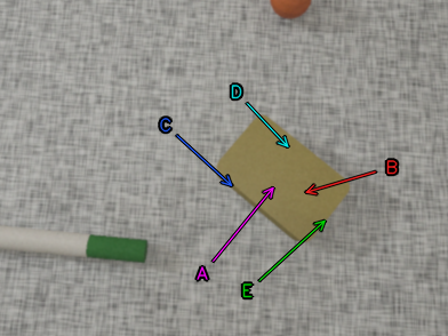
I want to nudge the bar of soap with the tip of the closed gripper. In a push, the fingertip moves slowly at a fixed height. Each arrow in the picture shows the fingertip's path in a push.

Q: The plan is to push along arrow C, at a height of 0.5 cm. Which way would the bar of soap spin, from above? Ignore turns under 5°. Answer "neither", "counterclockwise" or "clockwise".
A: counterclockwise
